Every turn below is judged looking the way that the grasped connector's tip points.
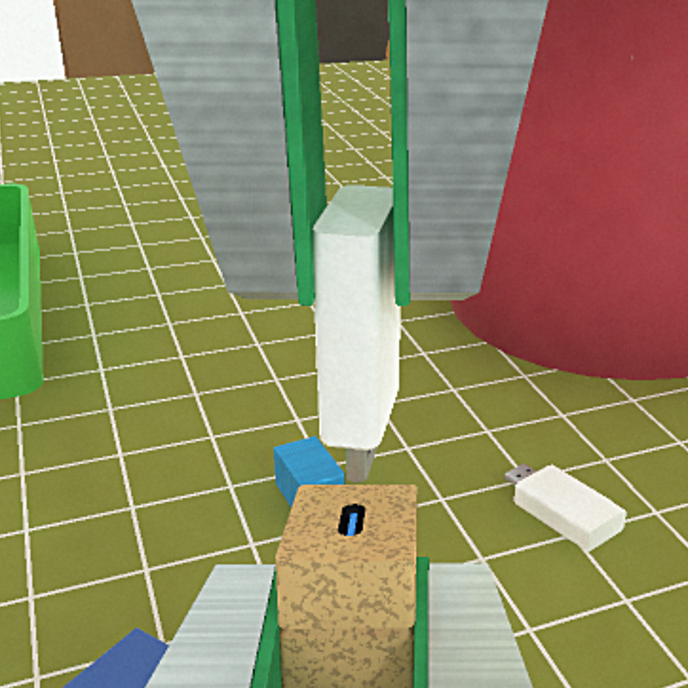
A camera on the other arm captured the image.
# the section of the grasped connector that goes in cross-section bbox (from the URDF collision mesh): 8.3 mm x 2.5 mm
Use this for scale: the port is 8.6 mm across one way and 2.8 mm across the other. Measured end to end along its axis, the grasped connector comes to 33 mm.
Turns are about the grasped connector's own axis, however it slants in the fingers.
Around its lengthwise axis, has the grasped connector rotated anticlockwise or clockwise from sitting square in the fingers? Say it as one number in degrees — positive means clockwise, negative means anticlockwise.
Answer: 8
